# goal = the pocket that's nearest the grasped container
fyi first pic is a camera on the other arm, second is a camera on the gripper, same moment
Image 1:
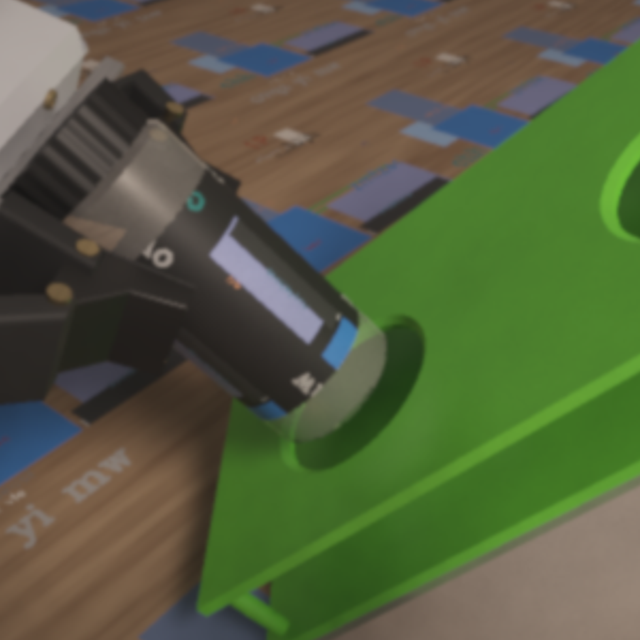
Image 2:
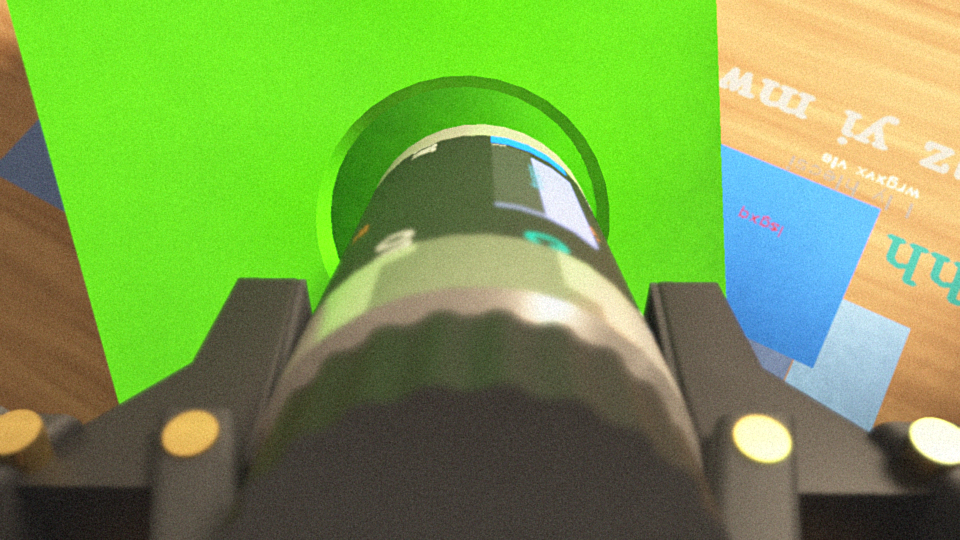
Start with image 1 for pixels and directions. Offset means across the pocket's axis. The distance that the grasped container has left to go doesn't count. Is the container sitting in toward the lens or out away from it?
in
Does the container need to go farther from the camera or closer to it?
Farther from the camera, by 2 mm.
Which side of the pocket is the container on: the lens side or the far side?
the lens side
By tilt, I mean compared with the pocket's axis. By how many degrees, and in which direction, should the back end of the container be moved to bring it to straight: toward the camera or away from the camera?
2°, toward the camera
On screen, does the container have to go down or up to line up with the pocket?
Up
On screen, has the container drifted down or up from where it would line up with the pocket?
Down
